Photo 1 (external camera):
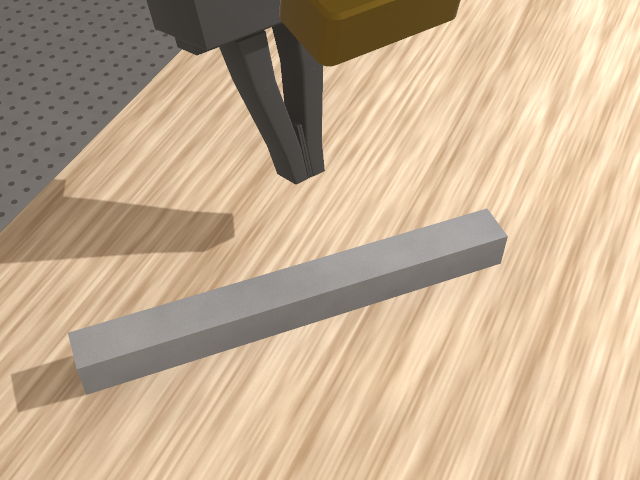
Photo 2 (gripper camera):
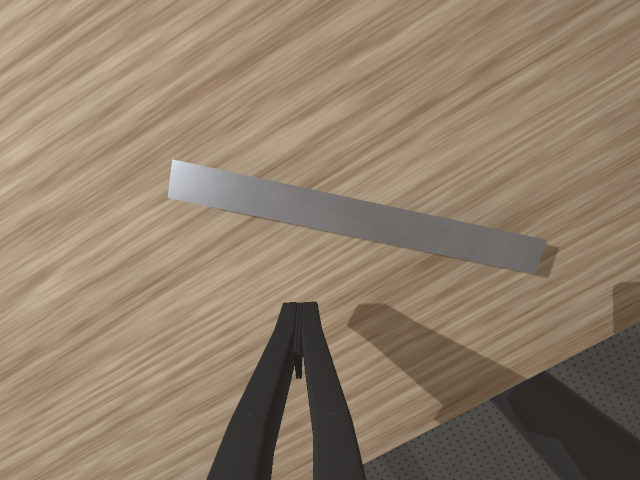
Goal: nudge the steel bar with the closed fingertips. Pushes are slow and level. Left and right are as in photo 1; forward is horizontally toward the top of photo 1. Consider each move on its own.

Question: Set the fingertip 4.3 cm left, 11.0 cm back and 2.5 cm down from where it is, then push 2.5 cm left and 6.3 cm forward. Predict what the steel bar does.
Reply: It slides, and turns clockwise by about 30° (seen from above).

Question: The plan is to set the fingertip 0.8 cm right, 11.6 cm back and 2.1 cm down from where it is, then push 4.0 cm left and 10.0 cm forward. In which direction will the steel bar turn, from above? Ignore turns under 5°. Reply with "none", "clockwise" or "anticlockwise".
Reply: clockwise

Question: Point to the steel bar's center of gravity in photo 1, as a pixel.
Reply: (299, 295)

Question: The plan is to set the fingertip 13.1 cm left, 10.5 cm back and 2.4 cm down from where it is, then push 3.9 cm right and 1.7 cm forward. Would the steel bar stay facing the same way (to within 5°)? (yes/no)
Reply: yes

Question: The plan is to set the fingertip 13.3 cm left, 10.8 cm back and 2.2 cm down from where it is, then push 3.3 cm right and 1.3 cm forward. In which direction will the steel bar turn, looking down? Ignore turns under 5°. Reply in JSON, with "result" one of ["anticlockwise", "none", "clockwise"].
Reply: {"result": "none"}

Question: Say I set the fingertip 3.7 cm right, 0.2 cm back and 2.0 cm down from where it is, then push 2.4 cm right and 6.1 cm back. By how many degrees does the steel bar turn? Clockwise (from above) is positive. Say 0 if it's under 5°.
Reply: 21

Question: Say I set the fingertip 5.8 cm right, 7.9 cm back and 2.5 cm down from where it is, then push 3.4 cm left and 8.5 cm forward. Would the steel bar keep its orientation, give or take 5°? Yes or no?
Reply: No

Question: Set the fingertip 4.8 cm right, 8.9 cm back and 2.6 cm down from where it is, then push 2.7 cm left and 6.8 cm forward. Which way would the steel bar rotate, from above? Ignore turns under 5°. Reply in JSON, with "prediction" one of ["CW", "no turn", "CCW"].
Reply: {"prediction": "CCW"}

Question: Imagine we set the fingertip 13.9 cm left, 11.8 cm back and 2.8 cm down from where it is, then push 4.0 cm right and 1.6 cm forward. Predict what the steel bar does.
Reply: It slides along with almost no turn.
